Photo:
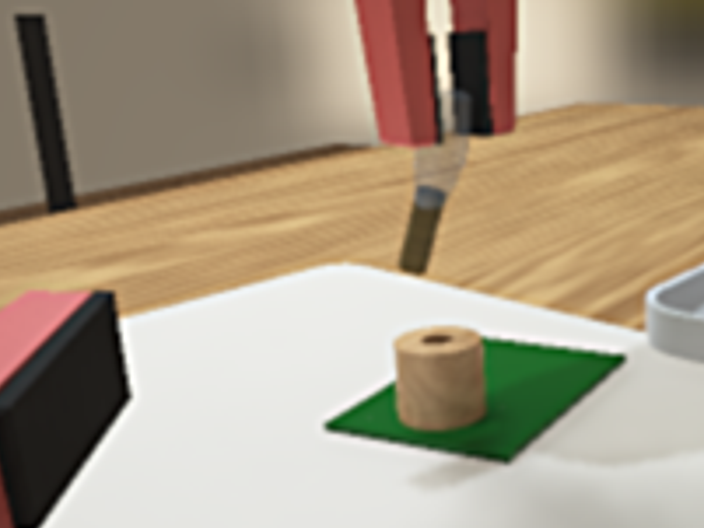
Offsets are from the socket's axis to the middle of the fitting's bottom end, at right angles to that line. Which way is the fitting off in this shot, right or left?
It's off to the left.
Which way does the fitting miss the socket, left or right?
left
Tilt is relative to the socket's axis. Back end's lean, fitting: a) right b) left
a
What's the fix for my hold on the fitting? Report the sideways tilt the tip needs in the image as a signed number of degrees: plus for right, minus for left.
16°
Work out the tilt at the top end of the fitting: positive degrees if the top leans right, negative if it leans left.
+16°
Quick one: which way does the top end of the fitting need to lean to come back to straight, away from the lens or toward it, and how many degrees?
Away from the lens, 13°
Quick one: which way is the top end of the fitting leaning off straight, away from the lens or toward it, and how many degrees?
Toward the lens, 13°
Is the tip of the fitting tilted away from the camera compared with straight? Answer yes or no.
yes
